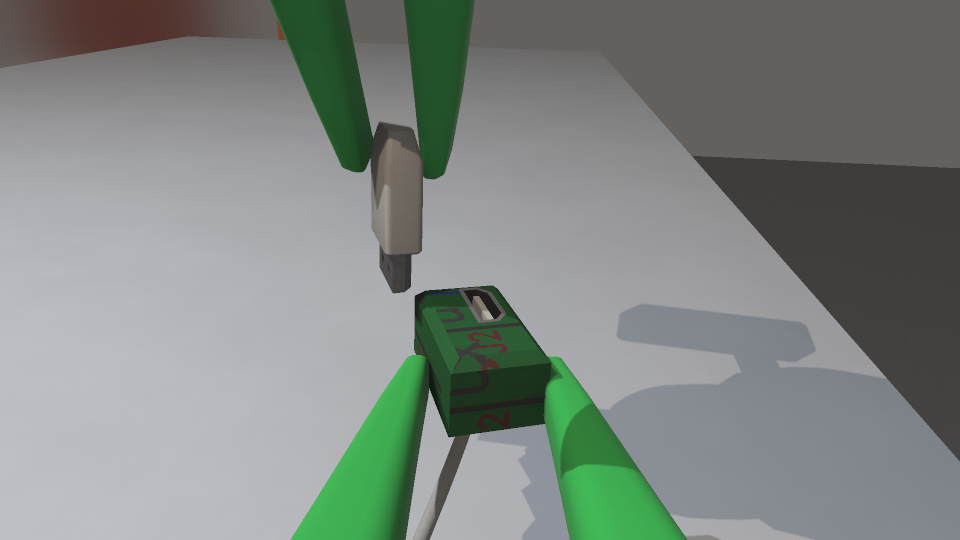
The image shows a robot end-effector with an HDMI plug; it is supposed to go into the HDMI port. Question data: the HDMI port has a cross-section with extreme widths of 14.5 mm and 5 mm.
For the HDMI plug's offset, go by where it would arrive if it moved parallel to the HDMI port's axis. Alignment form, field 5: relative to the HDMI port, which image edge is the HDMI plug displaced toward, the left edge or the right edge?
Left edge
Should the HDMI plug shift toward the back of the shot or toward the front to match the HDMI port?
Toward the front
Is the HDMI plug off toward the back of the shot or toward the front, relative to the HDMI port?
Toward the back
